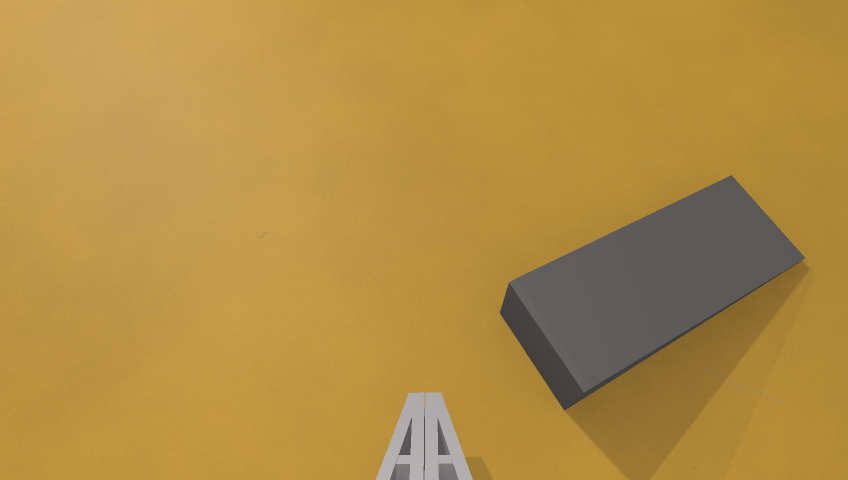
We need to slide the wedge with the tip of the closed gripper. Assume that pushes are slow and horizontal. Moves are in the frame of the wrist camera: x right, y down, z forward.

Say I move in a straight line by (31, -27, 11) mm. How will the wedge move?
It slides, and turns clockwise by about 10° (seen from above).

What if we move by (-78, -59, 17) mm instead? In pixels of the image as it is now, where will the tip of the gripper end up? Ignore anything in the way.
(119, 169)
